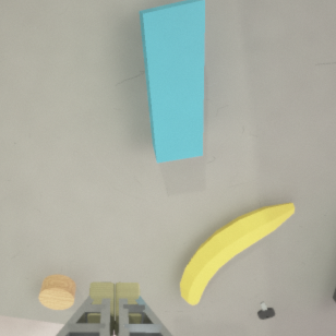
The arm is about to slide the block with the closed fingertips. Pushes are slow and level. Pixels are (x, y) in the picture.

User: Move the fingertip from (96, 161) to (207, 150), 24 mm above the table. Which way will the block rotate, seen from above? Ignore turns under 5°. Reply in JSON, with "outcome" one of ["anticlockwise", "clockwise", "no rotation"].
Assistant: {"outcome": "anticlockwise"}
